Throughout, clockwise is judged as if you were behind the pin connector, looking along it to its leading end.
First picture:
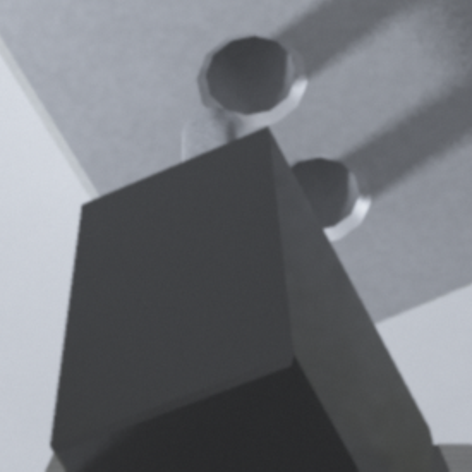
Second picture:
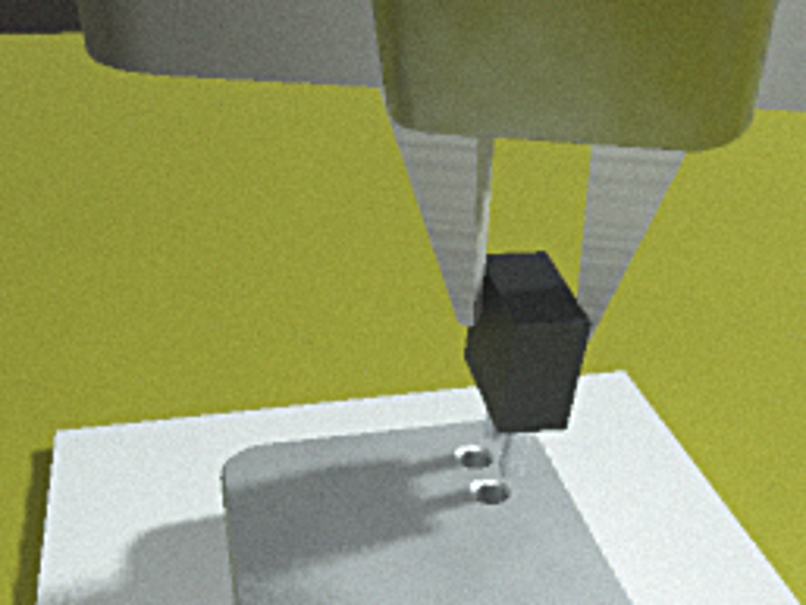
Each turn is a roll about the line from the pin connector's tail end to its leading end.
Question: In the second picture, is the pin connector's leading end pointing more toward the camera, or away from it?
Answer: away
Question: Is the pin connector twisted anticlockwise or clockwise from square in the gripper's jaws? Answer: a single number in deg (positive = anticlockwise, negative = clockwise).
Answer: 29
